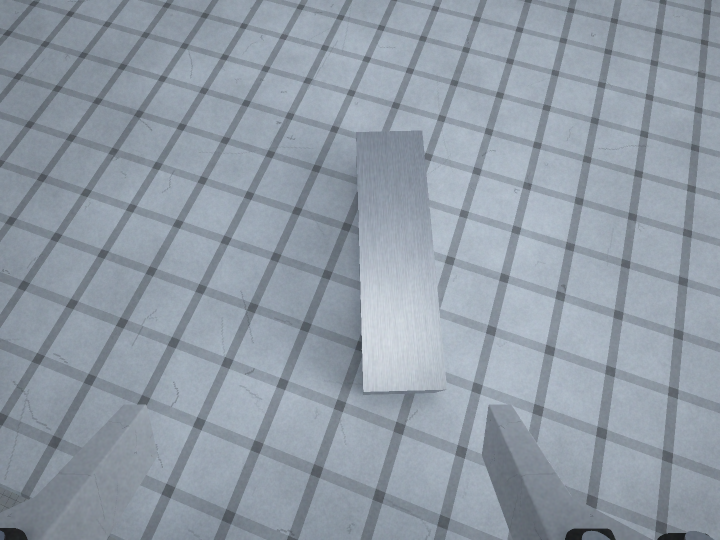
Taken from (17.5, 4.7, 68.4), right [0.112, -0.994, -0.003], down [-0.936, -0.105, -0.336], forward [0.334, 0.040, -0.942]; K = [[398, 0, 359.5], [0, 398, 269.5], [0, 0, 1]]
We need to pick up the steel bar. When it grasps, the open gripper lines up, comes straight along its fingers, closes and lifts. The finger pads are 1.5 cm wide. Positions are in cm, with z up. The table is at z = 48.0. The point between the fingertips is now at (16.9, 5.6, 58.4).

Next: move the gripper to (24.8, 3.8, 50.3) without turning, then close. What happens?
It's held firmly, and lifts cleanly.

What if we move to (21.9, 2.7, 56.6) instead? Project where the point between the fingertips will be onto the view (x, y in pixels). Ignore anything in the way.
(439, 271)

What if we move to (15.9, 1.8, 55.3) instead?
(453, 479)

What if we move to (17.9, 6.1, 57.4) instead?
(309, 390)

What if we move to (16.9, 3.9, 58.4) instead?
(390, 439)
